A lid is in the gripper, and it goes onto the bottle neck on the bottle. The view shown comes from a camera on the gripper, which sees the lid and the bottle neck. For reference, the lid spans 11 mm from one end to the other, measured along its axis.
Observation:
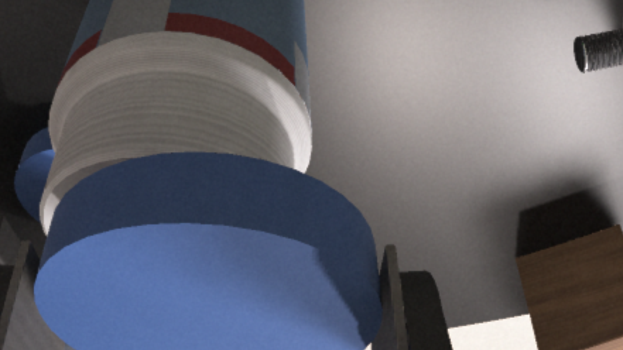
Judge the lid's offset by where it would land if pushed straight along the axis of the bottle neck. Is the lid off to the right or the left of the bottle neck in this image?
The right

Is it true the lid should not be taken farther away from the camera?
No
